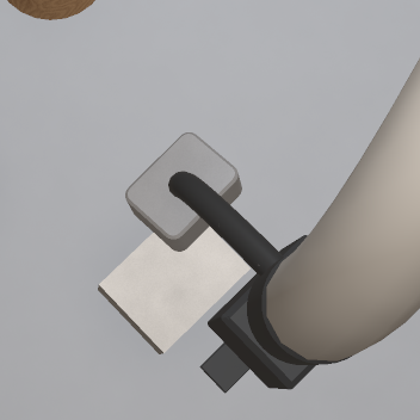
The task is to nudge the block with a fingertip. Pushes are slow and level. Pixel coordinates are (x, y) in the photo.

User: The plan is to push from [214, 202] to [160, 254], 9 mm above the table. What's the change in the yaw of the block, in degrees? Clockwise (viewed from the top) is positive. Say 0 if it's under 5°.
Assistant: -21
